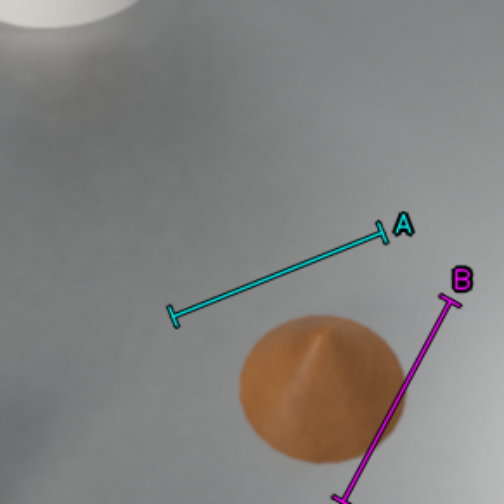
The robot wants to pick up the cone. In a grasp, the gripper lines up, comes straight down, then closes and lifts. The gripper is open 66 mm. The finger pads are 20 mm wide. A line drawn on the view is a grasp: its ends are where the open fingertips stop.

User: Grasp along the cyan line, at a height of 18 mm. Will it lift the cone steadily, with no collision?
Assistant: No.
